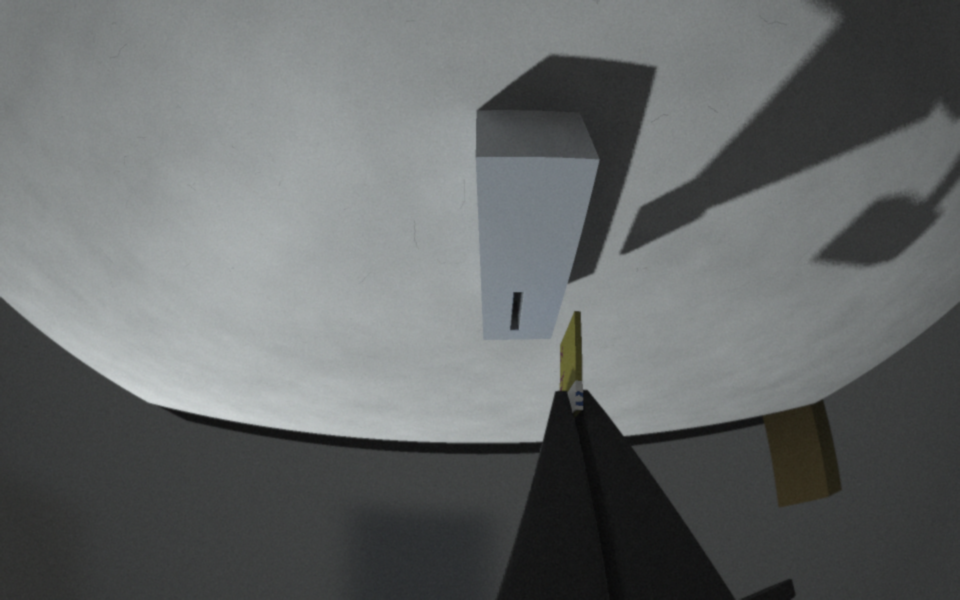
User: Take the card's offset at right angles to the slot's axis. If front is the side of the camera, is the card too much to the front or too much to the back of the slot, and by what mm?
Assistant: Too much to the back, 4.1 mm.
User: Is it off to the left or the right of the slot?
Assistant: right
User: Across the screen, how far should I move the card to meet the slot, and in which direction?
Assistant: 17.5 mm to the left
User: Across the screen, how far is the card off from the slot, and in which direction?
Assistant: 17.5 mm to the right
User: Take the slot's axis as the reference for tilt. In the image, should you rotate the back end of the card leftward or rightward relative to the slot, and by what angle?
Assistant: Rightward, 6°
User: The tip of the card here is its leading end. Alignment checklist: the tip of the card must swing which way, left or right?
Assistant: left
